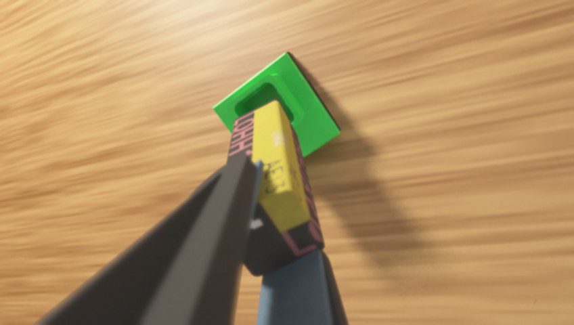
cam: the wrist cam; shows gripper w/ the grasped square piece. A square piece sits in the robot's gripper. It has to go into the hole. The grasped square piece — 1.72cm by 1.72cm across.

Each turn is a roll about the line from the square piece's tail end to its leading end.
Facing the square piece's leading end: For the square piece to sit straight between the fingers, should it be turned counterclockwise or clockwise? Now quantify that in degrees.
clockwise, 9 degrees

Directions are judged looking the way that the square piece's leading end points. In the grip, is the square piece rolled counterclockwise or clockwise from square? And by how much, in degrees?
clockwise, 9 degrees

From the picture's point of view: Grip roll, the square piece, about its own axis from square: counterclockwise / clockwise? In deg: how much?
clockwise, 9 degrees

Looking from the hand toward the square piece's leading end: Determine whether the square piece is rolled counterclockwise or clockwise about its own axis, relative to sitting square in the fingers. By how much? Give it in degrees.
clockwise, 9 degrees
